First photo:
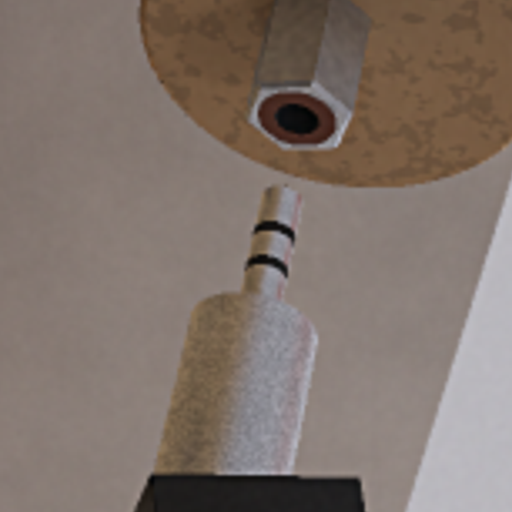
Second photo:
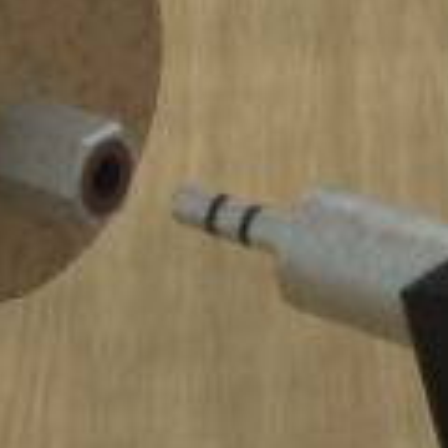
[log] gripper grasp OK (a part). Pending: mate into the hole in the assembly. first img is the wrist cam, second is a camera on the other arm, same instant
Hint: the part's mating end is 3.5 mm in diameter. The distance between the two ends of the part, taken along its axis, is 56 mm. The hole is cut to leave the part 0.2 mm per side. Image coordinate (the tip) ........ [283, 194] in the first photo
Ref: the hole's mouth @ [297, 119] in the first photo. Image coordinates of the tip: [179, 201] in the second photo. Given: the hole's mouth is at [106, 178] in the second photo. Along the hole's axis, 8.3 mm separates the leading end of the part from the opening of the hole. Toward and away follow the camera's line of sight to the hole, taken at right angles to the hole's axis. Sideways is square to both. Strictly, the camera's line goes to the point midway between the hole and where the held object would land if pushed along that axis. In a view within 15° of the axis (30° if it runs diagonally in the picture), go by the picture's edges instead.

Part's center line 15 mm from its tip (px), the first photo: [251, 340]
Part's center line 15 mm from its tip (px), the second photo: [322, 249]
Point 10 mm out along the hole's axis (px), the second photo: [196, 208]
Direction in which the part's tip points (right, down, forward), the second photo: [-0.73, -0.12, 0.67]
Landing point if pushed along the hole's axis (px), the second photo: [105, 176]
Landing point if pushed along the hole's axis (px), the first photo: [299, 118]
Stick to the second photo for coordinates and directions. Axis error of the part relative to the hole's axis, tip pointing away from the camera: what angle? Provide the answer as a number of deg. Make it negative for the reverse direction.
0
